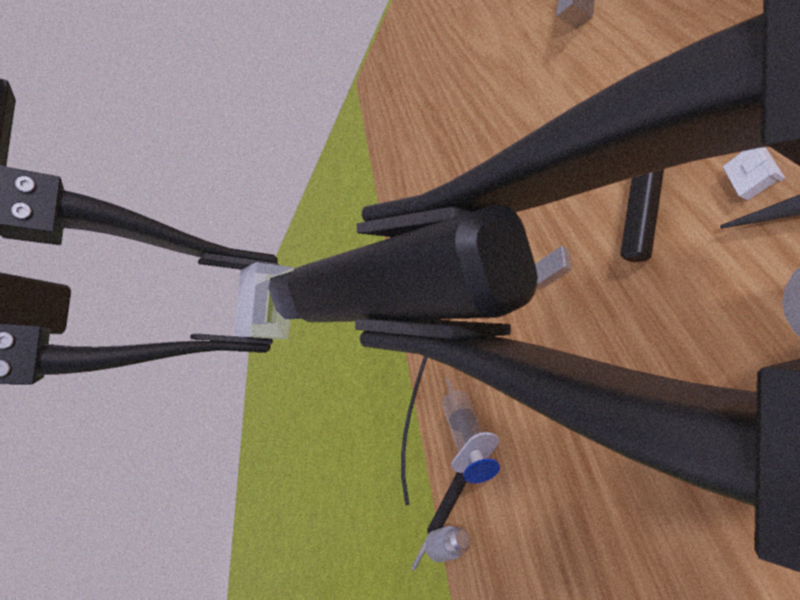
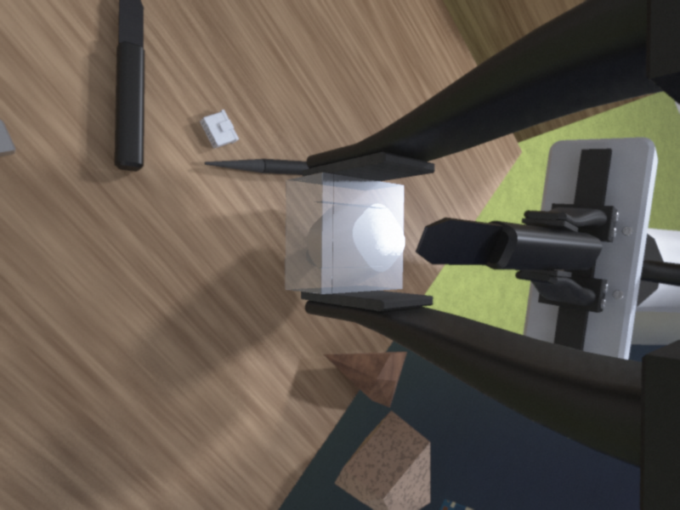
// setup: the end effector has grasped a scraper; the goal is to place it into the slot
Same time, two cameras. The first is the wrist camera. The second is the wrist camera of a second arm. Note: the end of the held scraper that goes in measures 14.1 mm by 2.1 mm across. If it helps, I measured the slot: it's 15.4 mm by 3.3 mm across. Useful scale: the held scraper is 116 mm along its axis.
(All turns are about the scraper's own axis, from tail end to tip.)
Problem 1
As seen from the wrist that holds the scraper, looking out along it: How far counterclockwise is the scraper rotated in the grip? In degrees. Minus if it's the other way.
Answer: 20
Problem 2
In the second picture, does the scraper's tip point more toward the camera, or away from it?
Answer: Toward
